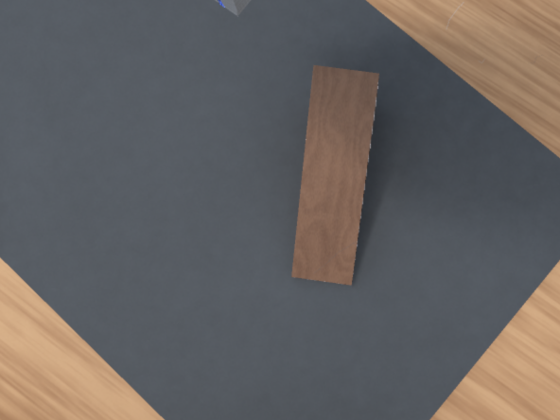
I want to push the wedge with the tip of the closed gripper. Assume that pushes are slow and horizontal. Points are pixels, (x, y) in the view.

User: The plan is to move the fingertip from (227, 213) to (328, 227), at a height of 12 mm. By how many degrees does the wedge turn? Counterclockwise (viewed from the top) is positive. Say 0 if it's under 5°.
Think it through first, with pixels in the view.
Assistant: In the view, it goes mostly right.
The center of mass is at (337, 156).
The push's line passes below the center of mass.
Pushing right, below the center of mass, turns it counterclockwise.
Answer: 27
